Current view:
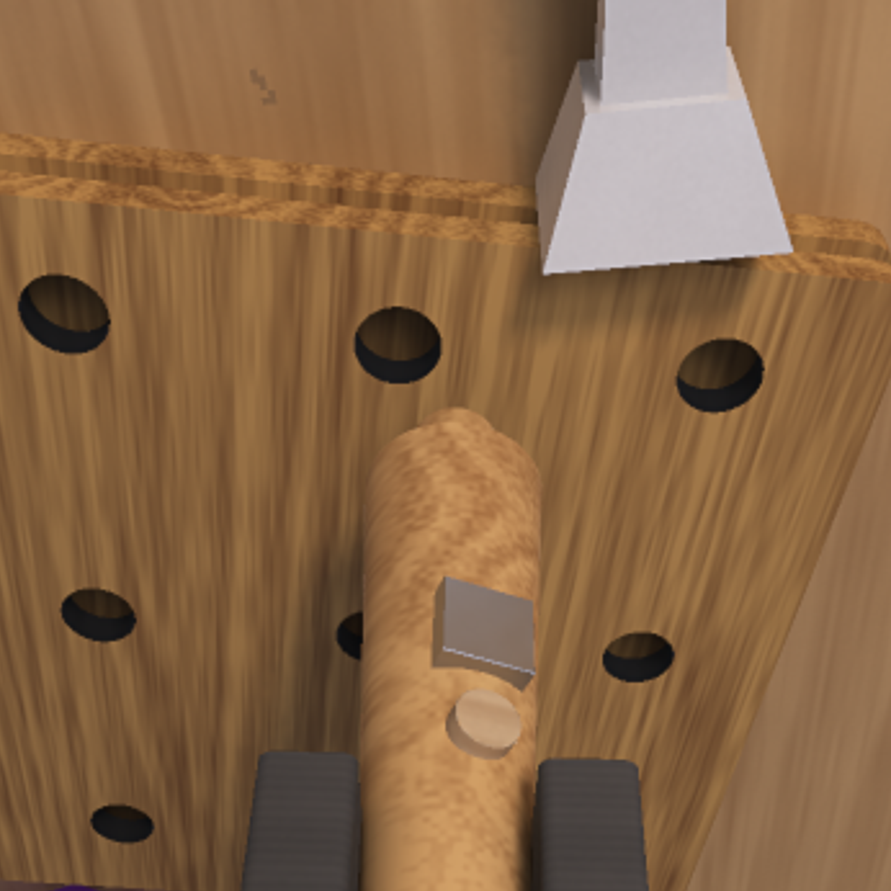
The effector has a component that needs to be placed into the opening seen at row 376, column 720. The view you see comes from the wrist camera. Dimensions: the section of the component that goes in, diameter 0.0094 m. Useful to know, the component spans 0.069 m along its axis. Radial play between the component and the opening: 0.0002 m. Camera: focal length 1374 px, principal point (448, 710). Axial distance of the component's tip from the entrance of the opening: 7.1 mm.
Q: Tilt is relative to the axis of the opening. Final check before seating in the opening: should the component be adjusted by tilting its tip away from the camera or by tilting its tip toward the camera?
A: It should be adjusted by tilting its tip 4° away from the camera.
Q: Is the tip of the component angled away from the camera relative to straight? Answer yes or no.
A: no
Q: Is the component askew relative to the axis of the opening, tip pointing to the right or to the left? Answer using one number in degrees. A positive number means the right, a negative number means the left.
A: 1
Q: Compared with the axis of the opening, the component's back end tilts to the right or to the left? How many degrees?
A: 1 deg left
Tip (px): (454, 439)
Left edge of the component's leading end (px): (415, 443)
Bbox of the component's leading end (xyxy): [414, 407, 494, 469]
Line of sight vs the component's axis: 40 deg
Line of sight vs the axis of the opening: 35 deg
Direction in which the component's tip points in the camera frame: [0.02, -0.78, 0.62]
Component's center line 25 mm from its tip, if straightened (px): (454, 590)
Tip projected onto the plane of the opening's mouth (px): (454, 402)
